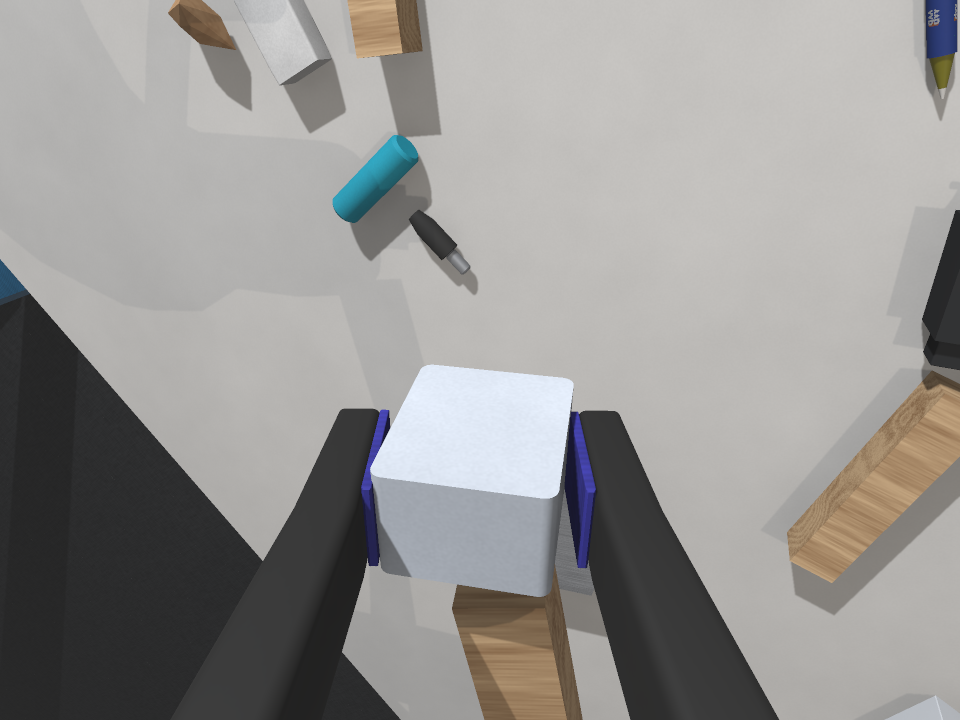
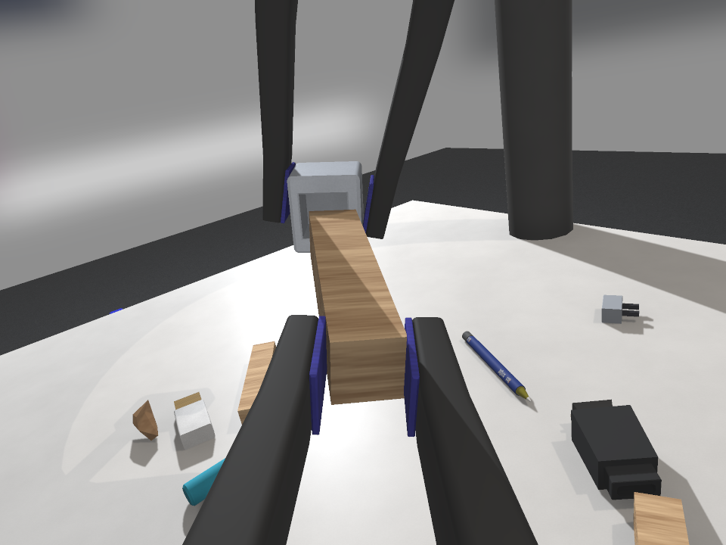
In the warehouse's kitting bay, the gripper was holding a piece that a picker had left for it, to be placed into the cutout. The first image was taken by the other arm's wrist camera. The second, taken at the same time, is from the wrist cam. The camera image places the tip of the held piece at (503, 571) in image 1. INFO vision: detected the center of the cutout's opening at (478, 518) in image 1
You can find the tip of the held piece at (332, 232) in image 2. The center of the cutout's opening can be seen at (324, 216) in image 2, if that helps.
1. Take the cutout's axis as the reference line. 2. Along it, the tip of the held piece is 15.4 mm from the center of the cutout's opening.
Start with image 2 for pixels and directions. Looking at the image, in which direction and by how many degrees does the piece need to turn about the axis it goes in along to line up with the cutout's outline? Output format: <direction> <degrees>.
counterclockwise 3
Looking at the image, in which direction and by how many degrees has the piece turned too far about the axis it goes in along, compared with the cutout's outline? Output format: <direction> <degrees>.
clockwise 3
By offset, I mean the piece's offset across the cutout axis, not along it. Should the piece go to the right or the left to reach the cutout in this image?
The left
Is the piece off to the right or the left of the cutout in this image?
The right
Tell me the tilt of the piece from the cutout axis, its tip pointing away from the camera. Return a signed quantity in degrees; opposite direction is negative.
+3
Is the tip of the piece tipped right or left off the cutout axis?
Left
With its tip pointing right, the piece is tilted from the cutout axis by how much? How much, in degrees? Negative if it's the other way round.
-10
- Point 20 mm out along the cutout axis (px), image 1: (478, 587)
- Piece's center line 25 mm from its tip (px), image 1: (520, 648)
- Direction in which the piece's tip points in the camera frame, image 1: [-0.18, -0.86, -0.48]
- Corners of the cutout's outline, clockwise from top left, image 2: (298, 194), (346, 193), (349, 238), (302, 239)
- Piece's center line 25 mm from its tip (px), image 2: (339, 257)
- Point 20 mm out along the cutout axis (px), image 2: (319, 234)
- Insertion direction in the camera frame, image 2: [0.03, -0.45, 0.89]
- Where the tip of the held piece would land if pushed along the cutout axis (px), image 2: (335, 219)
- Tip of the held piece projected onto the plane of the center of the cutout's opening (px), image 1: (504, 518)
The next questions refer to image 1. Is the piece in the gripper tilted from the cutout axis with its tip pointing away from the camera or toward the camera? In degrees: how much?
Away, 2°
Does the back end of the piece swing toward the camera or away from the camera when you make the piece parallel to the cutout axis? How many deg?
Away, 2°
